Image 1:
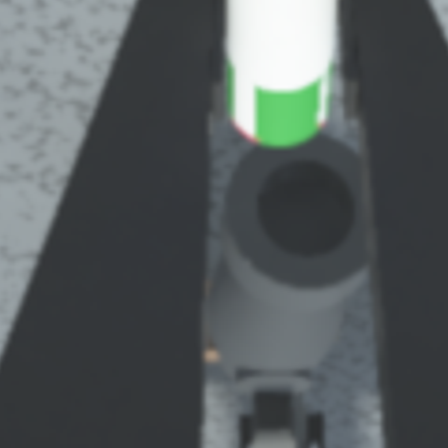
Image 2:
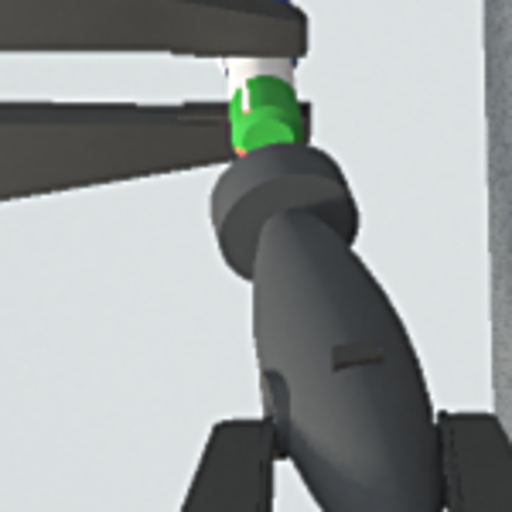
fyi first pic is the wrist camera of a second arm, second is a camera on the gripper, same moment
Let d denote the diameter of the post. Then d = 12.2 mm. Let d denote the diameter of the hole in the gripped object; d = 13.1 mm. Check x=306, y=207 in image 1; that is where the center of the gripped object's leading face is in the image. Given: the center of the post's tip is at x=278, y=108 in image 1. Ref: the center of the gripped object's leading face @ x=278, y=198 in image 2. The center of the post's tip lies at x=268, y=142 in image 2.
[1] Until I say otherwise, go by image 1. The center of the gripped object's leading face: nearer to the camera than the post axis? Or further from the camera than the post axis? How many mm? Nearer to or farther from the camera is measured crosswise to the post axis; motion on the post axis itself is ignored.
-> 0.7 mm further
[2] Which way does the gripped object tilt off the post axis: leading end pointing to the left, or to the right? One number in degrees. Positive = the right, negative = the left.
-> 6
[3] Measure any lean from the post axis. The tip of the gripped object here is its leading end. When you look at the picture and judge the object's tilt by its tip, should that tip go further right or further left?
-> The tip should go further left.
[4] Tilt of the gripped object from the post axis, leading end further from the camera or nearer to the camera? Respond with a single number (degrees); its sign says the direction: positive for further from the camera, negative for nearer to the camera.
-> -8
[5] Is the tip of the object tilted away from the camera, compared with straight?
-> No
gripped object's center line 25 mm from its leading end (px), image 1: x=285, y=272
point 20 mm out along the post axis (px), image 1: x=276, y=195
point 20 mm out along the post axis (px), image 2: x=275, y=207
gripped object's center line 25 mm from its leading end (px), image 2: x=316, y=305
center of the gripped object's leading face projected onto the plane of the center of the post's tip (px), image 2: x=269, y=121
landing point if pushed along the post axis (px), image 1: x=311, y=105
